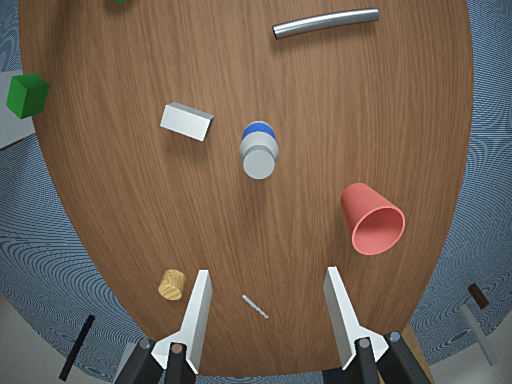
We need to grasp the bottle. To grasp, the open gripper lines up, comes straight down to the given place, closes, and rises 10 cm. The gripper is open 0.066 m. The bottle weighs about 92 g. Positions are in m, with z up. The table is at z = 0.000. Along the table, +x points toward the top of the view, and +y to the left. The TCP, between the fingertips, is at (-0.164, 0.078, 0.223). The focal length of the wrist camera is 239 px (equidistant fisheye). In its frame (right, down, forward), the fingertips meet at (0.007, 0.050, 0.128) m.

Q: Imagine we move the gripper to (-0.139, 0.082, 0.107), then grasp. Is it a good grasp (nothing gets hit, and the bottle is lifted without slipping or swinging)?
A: Yes

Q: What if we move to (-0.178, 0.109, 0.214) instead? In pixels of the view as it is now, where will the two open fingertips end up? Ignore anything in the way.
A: (169, 280) and (270, 283)

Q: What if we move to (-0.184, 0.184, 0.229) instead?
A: (77, 287) and (151, 300)

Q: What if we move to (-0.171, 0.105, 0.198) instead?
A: (179, 258) and (275, 259)

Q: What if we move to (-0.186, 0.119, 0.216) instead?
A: (158, 288) and (254, 293)

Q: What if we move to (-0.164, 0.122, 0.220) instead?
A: (143, 271) and (248, 276)

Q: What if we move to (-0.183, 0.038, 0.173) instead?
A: (273, 250) and (353, 246)

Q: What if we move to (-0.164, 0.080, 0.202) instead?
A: (212, 256) and (315, 254)

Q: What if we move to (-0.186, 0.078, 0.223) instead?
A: (214, 302) and (318, 300)
